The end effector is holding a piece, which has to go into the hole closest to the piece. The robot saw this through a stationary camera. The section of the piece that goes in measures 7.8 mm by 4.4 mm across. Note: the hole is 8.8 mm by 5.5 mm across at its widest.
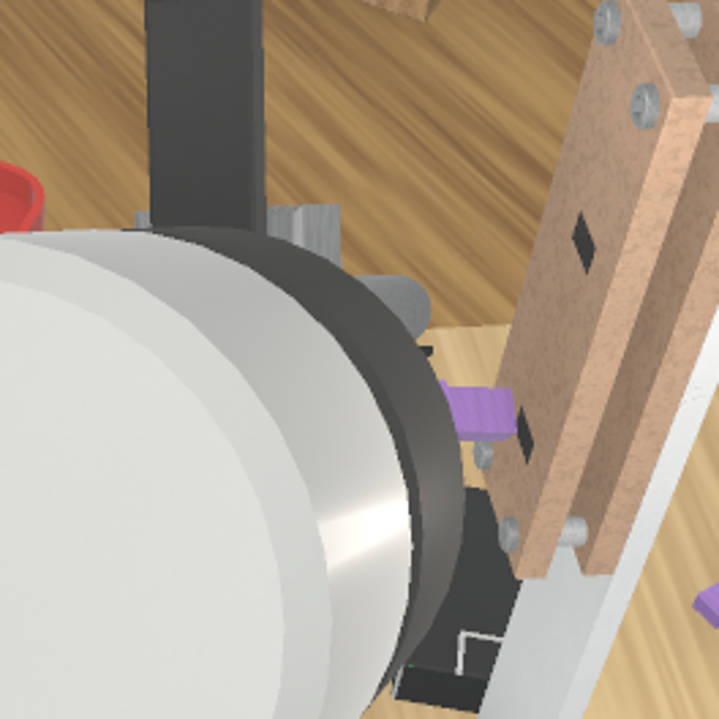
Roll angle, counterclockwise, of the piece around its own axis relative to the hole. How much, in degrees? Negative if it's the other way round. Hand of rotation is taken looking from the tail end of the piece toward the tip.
-25
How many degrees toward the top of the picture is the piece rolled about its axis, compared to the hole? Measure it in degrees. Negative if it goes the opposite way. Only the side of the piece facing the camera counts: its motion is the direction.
-25
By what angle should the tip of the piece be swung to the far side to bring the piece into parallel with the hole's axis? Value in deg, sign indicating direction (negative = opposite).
-12
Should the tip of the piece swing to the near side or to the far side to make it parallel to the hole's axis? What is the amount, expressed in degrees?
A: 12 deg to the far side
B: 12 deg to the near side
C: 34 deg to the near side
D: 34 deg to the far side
B
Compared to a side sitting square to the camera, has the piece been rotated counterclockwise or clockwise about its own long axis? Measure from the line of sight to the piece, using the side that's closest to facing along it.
counterclockwise
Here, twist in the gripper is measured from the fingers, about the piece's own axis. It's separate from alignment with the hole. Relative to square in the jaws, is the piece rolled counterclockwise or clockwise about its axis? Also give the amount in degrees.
counterclockwise, 23 deg
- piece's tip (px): (508,415)
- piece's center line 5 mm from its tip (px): (480,414)
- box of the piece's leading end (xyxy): [498, 388, 517, 441]
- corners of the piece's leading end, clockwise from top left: (498,397), (511,388), (517,433), (504,441)
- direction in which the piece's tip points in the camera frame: [0.96, 0.00, 0.29]
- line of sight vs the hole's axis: 72 deg
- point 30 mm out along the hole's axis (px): (345,444)
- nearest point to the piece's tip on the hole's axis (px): (505,436)
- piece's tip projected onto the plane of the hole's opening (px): (526,414)
